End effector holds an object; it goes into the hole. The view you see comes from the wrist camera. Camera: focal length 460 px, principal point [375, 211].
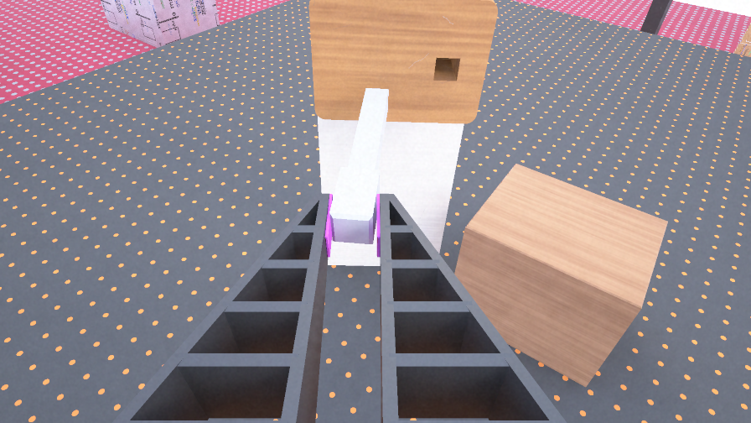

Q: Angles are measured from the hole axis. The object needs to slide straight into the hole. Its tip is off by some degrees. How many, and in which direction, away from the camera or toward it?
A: 2 degrees, toward the camera.
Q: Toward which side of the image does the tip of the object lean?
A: Right
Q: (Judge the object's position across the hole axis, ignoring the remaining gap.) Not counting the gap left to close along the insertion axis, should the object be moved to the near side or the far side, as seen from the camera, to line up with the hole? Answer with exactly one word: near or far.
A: near
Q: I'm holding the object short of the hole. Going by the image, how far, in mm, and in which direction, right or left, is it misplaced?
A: 27.3 mm, left
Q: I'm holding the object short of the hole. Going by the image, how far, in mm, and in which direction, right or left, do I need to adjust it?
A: 27.3 mm, right
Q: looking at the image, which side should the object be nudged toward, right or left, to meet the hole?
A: right
